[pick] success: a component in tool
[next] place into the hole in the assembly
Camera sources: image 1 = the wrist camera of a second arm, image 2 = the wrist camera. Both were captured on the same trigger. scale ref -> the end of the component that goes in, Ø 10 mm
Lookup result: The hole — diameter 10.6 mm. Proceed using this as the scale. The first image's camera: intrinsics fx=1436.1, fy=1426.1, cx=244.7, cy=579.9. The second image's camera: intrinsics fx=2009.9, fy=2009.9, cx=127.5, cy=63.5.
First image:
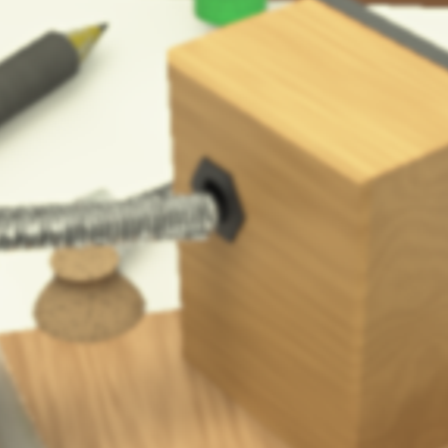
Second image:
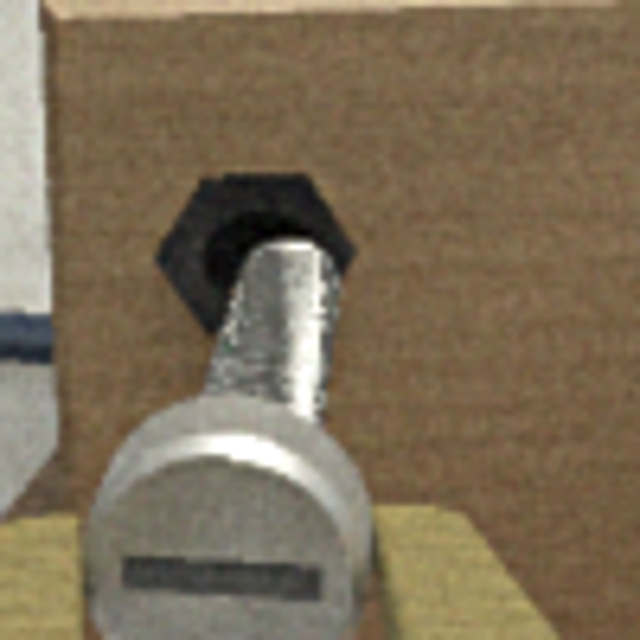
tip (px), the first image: (206, 216)
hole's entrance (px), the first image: (215, 201)
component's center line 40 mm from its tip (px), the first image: (37, 227)
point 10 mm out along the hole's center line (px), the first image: (178, 216)
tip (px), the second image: (290, 288)
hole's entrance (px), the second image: (255, 258)
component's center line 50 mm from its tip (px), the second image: (241, 493)
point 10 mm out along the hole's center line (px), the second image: (264, 311)
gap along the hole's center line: 5 mm
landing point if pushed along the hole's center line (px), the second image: (285, 263)
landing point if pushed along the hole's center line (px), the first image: (223, 209)
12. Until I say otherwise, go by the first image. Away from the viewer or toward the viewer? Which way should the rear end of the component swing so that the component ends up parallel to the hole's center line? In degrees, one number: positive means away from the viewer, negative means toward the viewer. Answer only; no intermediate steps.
1
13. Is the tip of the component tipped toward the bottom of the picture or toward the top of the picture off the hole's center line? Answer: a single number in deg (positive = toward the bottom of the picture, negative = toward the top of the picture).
17
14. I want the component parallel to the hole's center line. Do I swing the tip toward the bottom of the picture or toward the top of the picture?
up
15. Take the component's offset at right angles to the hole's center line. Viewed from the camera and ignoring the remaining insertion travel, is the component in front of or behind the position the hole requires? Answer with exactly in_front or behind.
in_front
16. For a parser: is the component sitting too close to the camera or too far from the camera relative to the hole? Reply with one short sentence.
It is too close to the camera.
